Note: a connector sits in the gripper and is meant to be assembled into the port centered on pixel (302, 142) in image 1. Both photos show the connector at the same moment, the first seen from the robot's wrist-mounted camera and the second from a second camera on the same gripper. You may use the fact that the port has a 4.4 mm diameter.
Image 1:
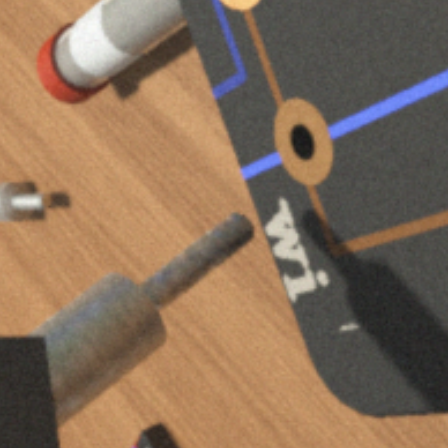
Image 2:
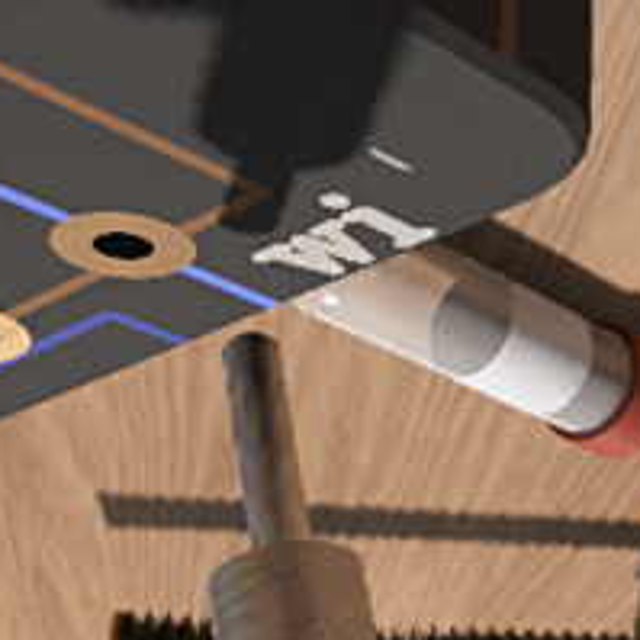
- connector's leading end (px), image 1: (245, 224)
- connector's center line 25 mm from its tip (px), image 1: (89, 345)
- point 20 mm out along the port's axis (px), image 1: (158, 194)
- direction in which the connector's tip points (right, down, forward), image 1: [0.75, -0.59, 0.30]
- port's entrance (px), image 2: (123, 245)
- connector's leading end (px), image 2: (249, 342)
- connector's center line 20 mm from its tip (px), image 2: (290, 604)
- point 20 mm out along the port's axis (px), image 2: (105, 522)
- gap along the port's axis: 7 mm
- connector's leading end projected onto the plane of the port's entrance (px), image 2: (254, 249)
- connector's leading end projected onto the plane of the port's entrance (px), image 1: (290, 206)
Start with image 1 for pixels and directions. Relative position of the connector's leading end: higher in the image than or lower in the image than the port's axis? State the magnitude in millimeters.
lower, 7 mm
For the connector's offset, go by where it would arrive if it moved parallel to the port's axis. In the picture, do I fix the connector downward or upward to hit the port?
Fix it upward in the picture.
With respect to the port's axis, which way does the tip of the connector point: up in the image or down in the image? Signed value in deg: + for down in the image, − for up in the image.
-14.8
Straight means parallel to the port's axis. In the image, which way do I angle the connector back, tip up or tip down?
Tip down
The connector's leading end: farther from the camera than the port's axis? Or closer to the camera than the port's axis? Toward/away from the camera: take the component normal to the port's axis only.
farther
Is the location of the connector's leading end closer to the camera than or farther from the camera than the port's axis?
farther
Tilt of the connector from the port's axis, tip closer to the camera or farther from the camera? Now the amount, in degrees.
closer, 0.8°
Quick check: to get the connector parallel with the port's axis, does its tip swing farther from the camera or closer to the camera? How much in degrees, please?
farther, 0.8°
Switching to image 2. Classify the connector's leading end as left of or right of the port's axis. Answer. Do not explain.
right
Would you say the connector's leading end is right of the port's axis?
yes
